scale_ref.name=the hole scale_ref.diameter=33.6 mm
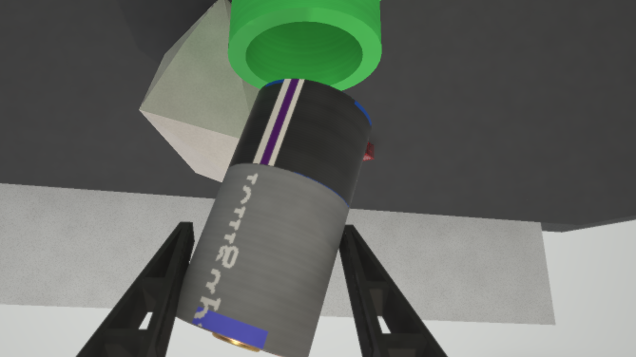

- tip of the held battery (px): [312, 115]
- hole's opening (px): [303, 60]
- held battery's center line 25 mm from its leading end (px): [285, 196]
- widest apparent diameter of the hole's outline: 117 px
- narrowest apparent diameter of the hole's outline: 67 px
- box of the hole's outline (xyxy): [245, 21, 362, 89]
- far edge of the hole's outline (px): [303, 89]
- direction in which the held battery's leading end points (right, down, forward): [0.32, -0.89, 0.33]
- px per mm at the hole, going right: 3.5
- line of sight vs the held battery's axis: 60°
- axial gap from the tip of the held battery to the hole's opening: 17.4 mm
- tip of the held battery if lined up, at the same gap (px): [302, 114]
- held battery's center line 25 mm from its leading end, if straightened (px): [311, 203]
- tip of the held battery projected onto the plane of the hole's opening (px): [313, 61]
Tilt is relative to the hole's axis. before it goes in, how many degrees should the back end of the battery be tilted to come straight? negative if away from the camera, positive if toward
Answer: -6°
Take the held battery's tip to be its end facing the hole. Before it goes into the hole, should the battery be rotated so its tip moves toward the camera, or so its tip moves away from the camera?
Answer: It should be rotated so its tip moves toward the camera.
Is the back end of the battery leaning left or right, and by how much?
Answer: Left, 16°
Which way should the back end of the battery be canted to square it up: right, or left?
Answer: It should be canted right.
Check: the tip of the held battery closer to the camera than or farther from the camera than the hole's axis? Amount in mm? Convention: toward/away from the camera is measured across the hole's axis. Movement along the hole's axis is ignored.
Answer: 0.7 mm farther
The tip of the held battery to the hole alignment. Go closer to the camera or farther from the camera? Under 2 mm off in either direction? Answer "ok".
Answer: ok
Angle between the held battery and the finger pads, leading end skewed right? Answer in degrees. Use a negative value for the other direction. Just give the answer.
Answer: 18
